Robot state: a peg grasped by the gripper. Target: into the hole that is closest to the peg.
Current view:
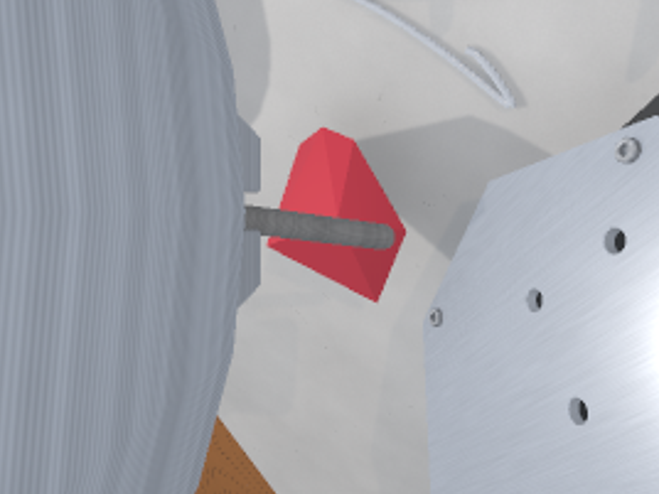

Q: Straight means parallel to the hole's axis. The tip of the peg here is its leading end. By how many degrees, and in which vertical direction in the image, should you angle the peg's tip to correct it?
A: 3° up
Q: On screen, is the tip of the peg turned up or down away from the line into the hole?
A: down
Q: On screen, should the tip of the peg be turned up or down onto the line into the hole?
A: up
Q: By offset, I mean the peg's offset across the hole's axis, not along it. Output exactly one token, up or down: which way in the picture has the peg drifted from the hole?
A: down
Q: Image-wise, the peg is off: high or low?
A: Low
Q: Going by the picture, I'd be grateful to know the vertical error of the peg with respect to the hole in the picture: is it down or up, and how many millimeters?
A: Down, 3 mm
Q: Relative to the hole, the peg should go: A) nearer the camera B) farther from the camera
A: A
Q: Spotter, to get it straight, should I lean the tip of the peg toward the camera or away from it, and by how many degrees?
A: Toward the camera, 6°
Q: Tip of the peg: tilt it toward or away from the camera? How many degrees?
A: Toward, 6°
